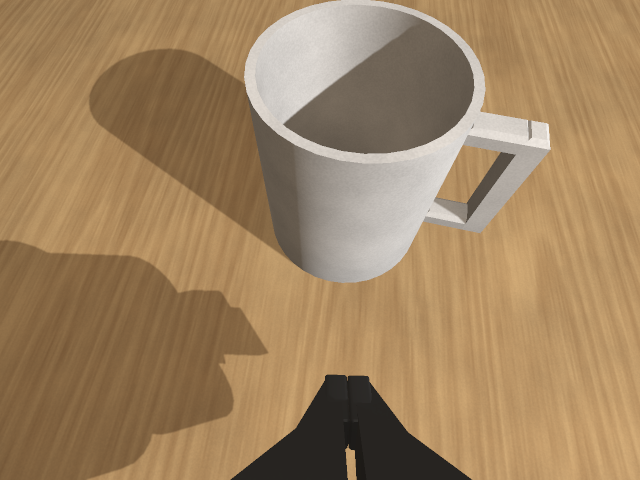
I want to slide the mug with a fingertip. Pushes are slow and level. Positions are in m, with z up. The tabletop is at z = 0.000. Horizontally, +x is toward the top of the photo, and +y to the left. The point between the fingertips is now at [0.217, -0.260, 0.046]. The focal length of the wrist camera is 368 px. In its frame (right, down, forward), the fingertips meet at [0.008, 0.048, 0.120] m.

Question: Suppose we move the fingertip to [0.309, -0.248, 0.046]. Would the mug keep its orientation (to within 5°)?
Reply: No.

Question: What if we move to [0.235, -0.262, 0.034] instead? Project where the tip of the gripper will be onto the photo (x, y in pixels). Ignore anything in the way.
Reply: [348, 339]

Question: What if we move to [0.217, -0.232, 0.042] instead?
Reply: [261, 389]

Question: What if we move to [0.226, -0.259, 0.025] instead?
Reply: [338, 367]

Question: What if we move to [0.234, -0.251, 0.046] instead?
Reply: [318, 334]
